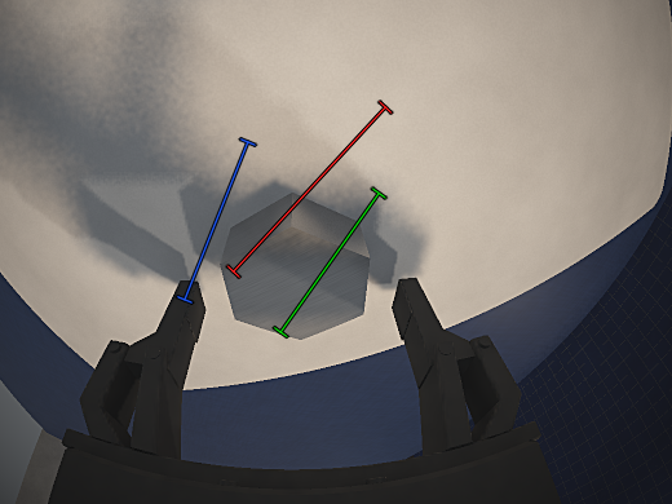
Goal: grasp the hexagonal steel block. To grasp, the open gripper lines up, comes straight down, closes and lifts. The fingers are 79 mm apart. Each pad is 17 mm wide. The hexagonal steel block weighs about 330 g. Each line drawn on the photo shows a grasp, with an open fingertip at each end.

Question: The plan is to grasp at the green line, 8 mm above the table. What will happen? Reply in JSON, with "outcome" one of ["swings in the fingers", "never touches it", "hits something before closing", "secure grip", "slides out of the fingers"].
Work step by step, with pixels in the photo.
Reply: Open fingertips: [280, 332] and [378, 193]
Way in: clear.
The fingers overlap it by 13 mm from their tips.
Width at the pads: 47 mm
Once gripped, the pads press on it head-on.
Weight: about 330 g
Center of mass: [296, 272], 11 mm horizontally from the middle of where it's gripped
The pads can hold that.
Answer: {"outcome": "secure grip"}
